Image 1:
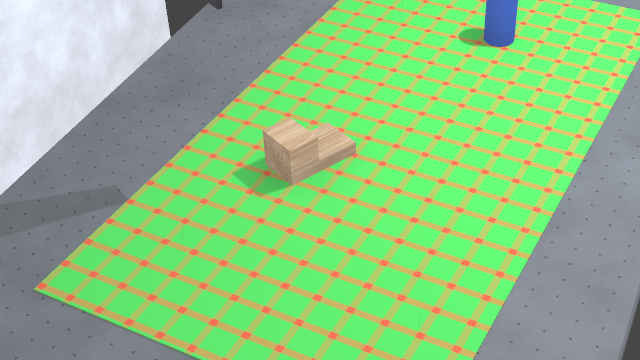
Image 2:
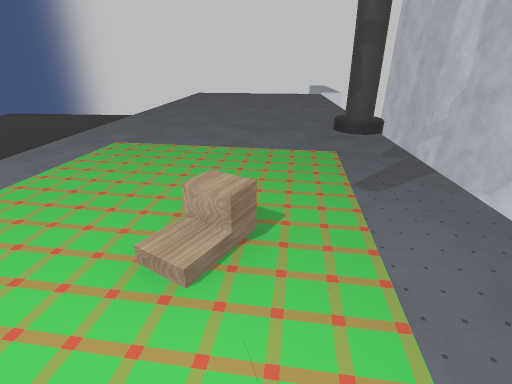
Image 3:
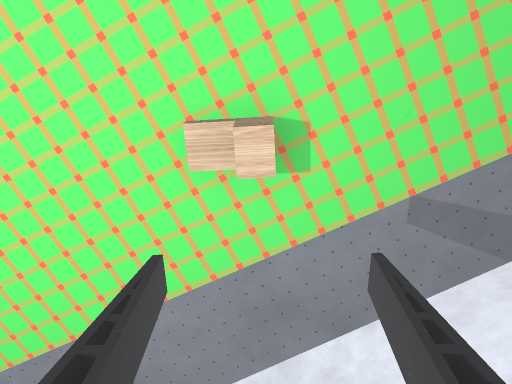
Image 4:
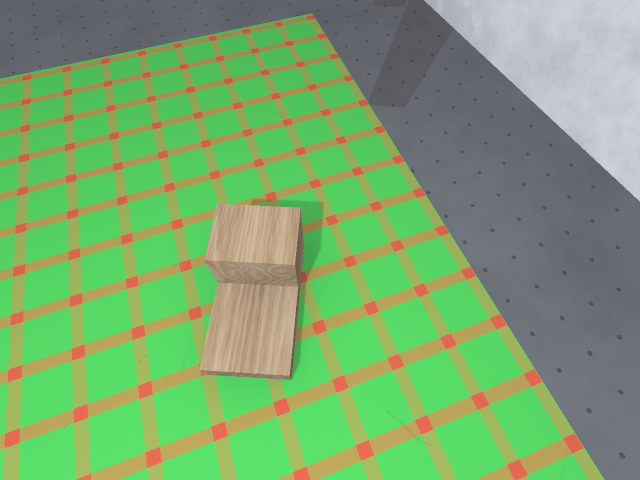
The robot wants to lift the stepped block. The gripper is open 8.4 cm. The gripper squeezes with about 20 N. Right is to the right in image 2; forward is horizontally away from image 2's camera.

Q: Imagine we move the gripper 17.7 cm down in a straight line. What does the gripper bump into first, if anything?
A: The stepped block
